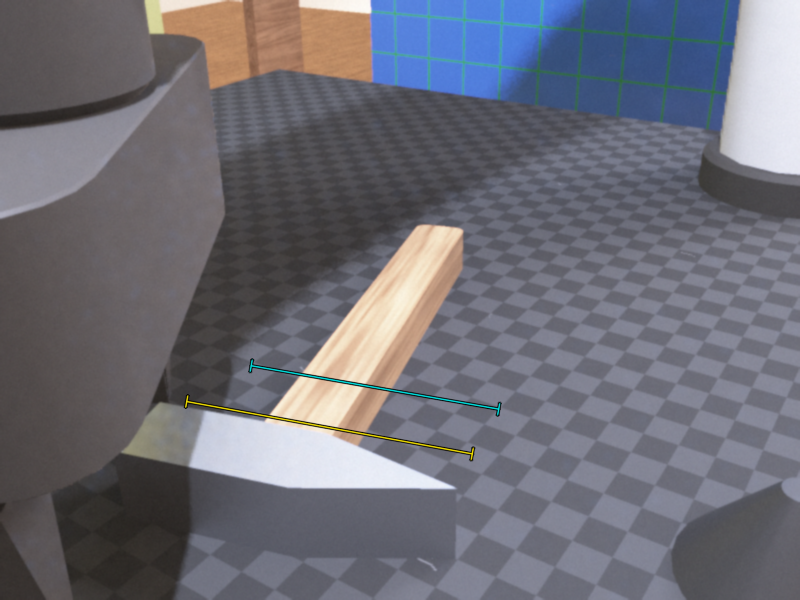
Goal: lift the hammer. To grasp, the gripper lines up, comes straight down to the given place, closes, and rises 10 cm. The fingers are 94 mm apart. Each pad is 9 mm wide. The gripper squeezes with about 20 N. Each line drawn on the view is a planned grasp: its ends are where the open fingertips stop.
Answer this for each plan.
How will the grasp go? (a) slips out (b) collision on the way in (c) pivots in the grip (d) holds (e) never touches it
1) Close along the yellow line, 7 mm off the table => d
